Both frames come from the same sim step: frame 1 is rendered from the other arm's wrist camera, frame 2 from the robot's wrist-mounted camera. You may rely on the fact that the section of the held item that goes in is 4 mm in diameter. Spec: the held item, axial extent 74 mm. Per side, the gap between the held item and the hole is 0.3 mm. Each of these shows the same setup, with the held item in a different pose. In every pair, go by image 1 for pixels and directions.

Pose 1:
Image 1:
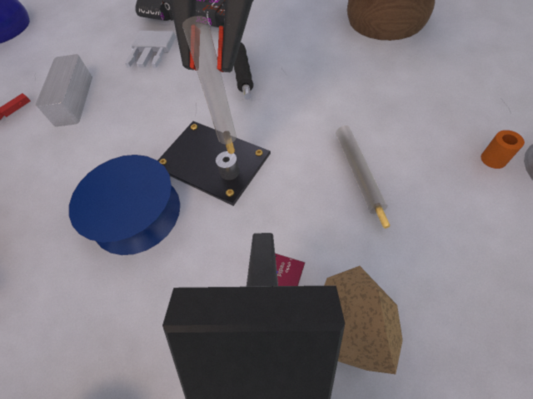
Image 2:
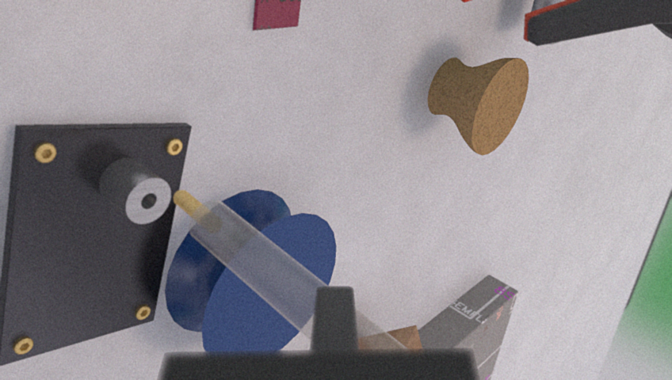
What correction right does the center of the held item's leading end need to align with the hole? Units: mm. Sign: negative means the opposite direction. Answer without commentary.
-4.2

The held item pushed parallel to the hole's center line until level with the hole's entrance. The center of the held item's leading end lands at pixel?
(234, 163)

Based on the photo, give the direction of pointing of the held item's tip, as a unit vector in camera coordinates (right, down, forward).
[0.11, 0.56, 0.82]

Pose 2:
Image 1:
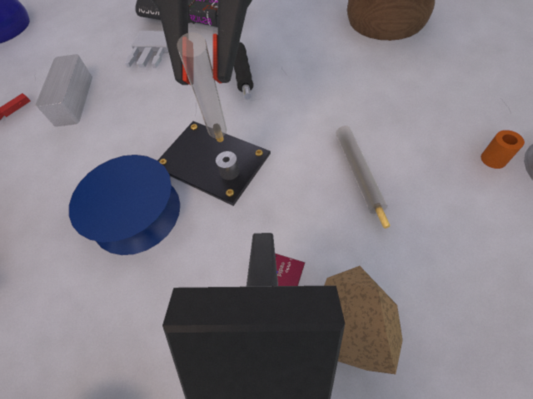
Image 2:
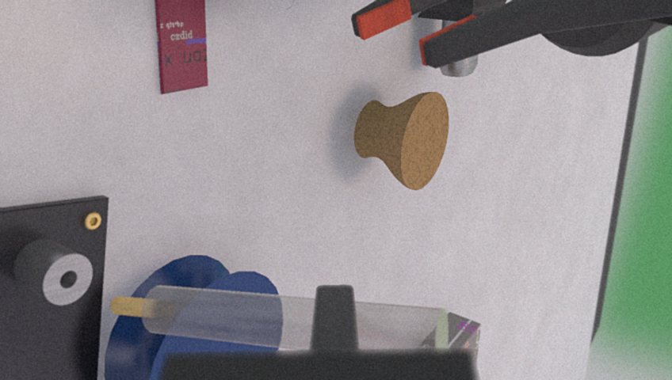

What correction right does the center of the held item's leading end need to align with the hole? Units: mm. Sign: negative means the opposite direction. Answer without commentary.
0.0

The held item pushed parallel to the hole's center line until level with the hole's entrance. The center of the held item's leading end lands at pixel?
(226, 159)

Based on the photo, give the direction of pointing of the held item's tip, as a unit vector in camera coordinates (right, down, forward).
[0.00, 0.26, 0.97]

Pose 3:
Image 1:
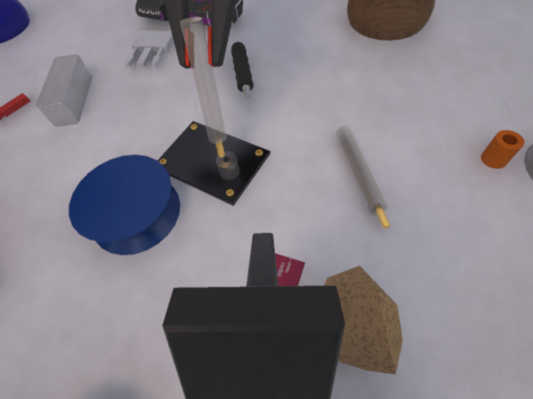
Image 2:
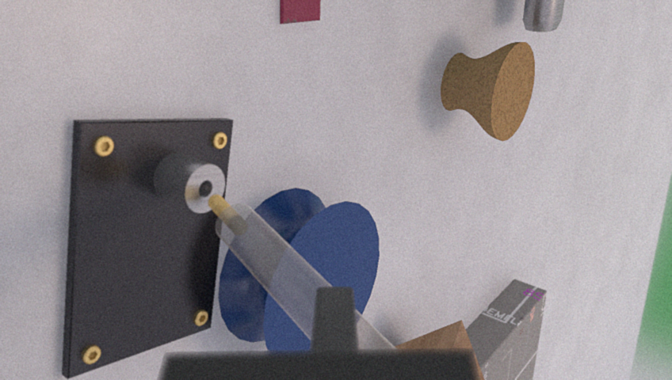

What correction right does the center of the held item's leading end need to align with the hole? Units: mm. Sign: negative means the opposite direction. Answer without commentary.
2.0

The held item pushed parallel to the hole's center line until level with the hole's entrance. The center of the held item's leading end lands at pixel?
(222, 158)

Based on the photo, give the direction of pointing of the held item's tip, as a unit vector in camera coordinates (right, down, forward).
[0.10, 0.75, 0.65]

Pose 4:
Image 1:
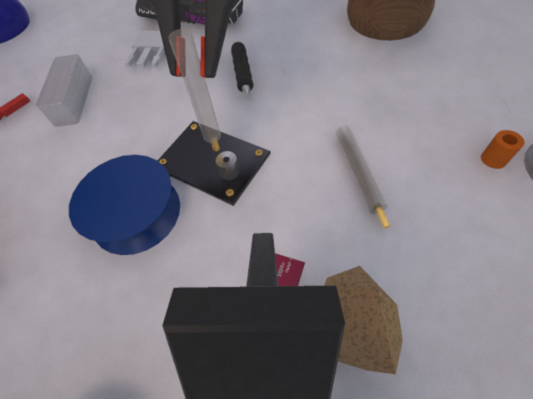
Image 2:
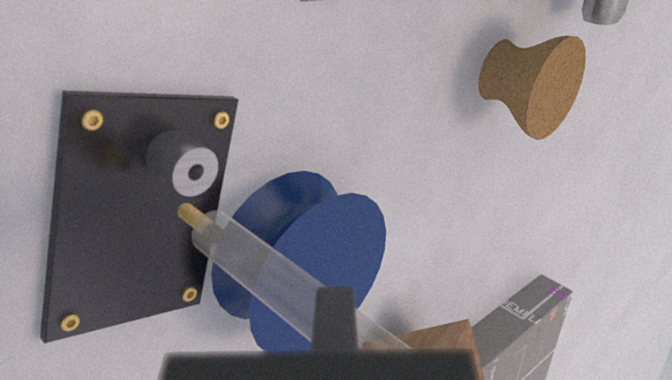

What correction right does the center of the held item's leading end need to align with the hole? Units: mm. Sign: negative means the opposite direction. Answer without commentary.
3.8

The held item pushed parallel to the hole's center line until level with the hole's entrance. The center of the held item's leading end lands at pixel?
(217, 151)

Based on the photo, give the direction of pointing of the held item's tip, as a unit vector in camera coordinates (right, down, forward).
[0.09, 0.52, 0.85]
